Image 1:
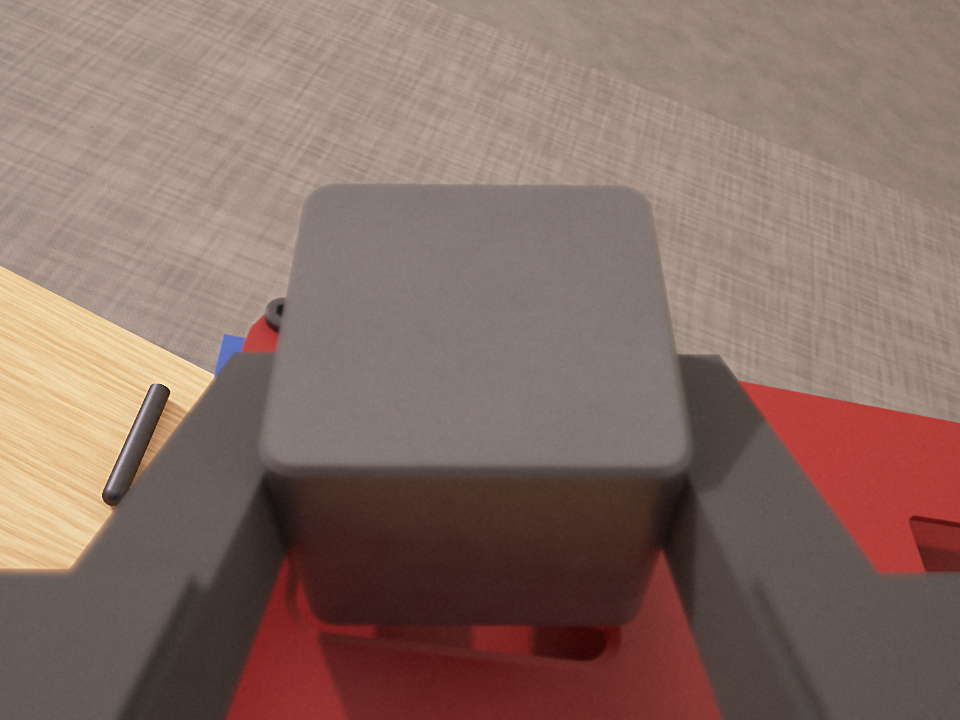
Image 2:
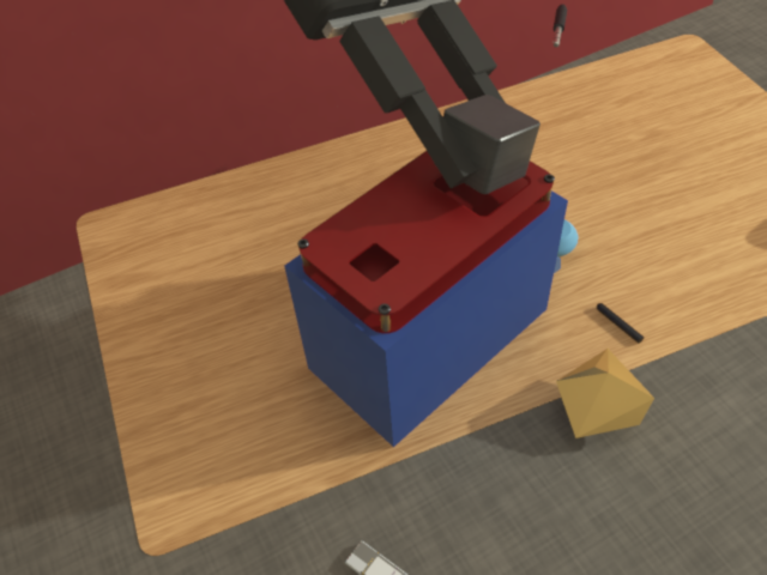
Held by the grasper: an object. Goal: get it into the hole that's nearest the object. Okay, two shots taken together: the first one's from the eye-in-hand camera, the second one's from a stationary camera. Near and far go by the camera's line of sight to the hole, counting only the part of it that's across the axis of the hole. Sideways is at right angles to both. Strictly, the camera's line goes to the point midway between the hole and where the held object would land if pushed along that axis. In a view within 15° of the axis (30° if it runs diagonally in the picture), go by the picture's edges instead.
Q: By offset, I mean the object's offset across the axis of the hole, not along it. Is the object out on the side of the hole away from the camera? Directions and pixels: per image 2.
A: Yes
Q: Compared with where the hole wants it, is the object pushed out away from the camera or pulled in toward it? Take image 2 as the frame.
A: Pushed out
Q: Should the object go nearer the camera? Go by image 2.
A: Yes
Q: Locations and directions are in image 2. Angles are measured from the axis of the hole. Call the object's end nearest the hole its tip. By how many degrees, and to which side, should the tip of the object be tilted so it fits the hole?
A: 9° to the right
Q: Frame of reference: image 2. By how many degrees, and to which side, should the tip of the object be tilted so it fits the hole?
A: 9° to the right
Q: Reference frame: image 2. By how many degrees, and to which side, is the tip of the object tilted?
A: 9° to the left
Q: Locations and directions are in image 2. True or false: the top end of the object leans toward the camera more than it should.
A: False
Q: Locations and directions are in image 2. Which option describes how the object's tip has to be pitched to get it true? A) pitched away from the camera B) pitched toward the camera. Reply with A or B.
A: A
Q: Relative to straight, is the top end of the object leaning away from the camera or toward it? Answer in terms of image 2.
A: It leans 13 degrees away from the camera.
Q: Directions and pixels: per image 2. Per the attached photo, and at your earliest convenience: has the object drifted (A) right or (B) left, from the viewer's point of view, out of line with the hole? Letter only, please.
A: B
